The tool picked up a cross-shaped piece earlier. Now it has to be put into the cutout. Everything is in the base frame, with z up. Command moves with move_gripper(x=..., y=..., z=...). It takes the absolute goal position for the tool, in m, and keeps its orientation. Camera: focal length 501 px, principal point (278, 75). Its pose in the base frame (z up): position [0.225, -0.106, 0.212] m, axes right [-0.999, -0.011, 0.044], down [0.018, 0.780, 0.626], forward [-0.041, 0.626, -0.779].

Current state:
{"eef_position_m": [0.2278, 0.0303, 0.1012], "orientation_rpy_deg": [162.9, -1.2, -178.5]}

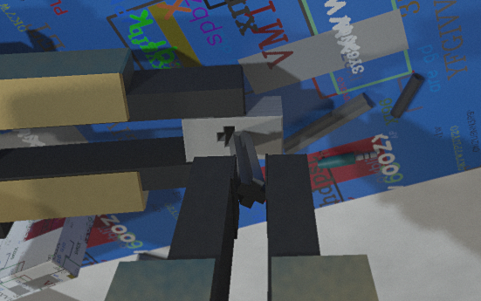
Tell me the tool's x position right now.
0.2278 m
